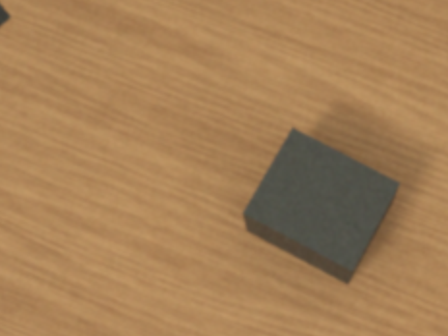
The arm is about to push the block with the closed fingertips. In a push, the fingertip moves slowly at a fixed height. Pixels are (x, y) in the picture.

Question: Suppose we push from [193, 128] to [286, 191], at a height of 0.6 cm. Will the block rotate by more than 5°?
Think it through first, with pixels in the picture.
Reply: In the picture, it goes mostly right.
The center of mass is at [320, 207]. Projected to the push's height, it's at [320, 213].
The push's line passes through the center of mass.
Pushing right, through the center of mass, slides it with almost no turn.
Answer: No.
